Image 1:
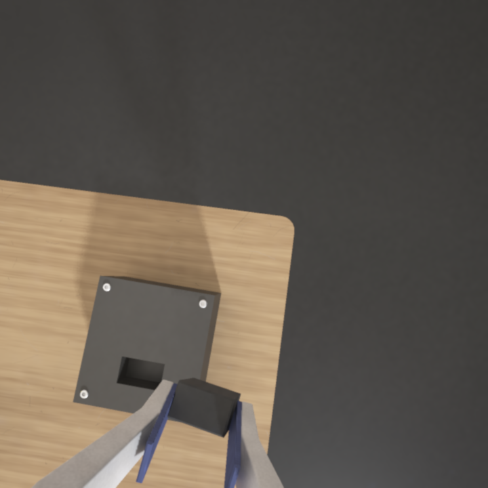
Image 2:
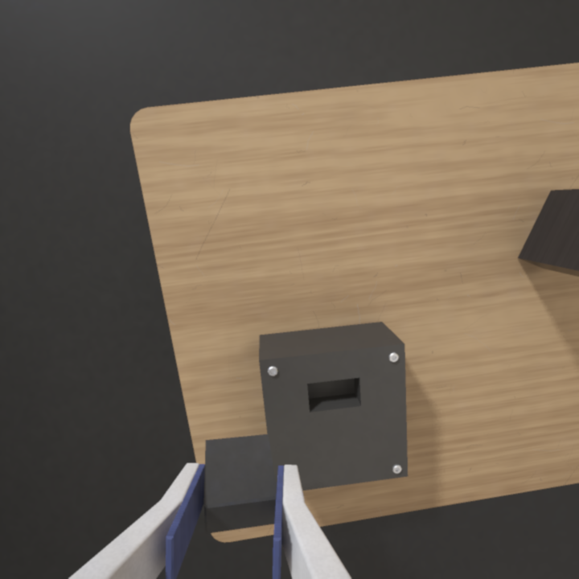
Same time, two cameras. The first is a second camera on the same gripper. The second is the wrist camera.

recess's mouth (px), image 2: (334, 395)
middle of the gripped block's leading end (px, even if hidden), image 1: (212, 400)
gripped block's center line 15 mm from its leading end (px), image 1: (206, 404)

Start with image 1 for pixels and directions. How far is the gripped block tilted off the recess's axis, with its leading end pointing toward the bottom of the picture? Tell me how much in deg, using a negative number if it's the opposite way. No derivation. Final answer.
14

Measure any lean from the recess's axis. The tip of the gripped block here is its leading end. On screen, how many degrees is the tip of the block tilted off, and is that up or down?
14°, down
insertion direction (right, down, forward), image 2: [-0.09, -0.22, 0.97]
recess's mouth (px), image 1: (140, 373)
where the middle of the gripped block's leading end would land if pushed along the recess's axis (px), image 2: (240, 412)
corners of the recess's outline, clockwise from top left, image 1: (121, 356), (164, 364), (159, 391), (116, 383)
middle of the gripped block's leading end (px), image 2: (237, 448)
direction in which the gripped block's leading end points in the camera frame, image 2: [-0.19, -0.42, 0.89]
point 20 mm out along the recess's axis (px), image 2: (343, 418)
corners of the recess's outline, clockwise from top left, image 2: (307, 383), (359, 377), (361, 406), (309, 412)
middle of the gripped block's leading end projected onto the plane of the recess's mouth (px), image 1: (219, 382)

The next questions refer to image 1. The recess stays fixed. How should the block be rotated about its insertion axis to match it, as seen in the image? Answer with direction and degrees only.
counterclockwise 7 degrees

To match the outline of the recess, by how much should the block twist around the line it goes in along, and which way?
Anticlockwise, 7°.

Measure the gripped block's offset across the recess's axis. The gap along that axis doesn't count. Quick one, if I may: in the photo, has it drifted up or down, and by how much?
Down, 4.3 mm

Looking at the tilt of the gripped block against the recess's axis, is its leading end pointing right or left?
right
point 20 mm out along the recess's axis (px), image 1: (125, 385)
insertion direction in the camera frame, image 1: [0.02, 0.11, 0.99]
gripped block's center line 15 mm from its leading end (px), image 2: (239, 482)
